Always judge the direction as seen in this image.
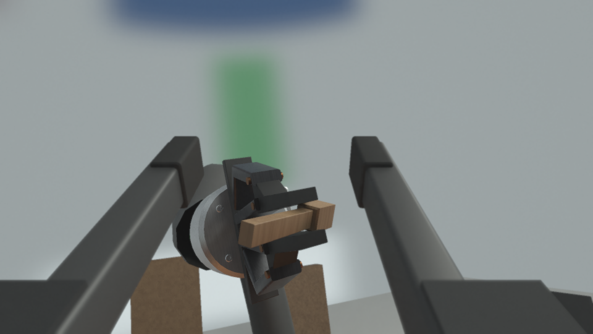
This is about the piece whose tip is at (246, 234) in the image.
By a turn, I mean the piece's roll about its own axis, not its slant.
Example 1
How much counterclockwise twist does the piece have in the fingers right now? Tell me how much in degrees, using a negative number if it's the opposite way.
-24
